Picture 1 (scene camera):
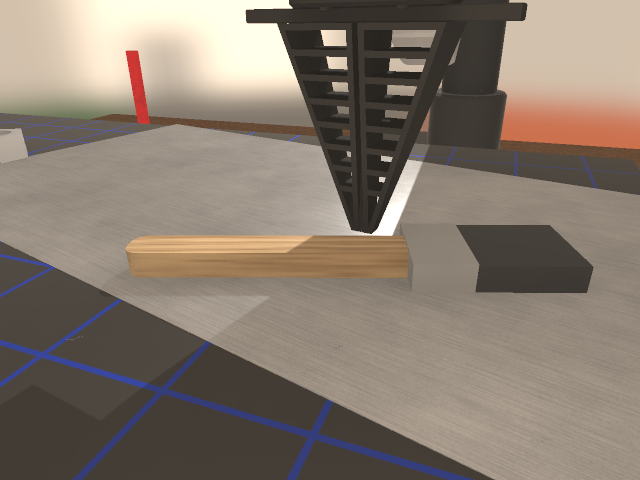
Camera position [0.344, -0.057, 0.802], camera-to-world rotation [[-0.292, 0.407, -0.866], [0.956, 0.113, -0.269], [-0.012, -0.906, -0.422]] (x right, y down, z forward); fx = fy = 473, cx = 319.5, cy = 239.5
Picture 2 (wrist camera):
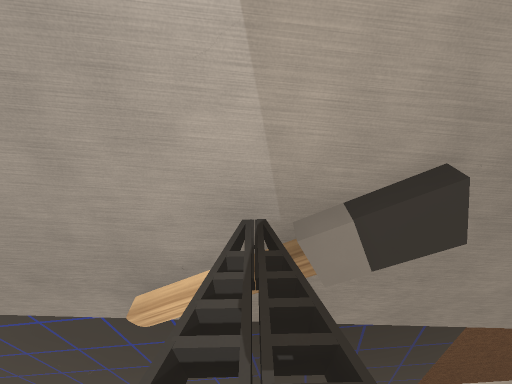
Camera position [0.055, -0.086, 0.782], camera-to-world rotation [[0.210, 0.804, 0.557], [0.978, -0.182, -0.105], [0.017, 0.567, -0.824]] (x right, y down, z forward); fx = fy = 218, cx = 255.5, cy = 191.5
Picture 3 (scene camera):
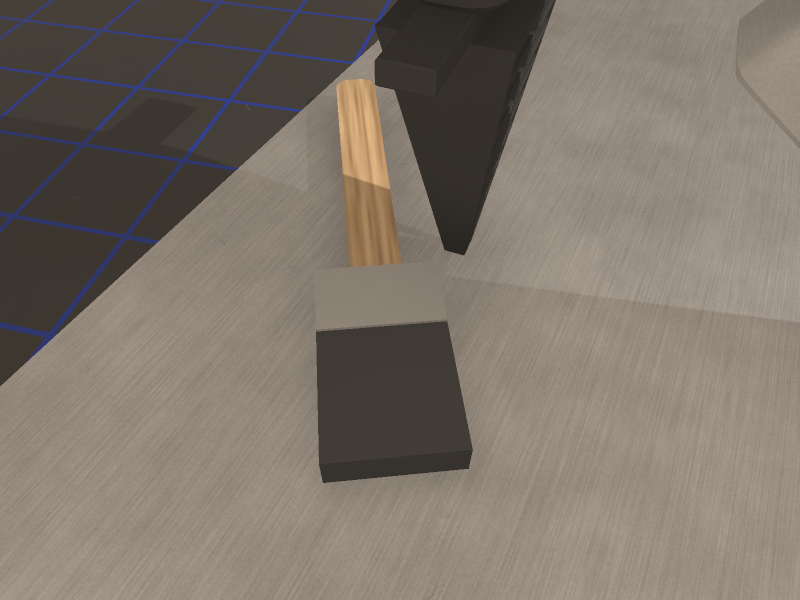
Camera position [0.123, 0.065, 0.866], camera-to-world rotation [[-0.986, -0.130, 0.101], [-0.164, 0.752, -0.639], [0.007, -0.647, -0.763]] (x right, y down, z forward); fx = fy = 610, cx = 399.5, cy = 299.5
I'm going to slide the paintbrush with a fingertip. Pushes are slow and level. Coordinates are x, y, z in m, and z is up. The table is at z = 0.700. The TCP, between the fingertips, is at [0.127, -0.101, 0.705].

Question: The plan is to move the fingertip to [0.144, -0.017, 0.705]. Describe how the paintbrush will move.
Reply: It slides, and turns clockwise by about 25° (seen from above).
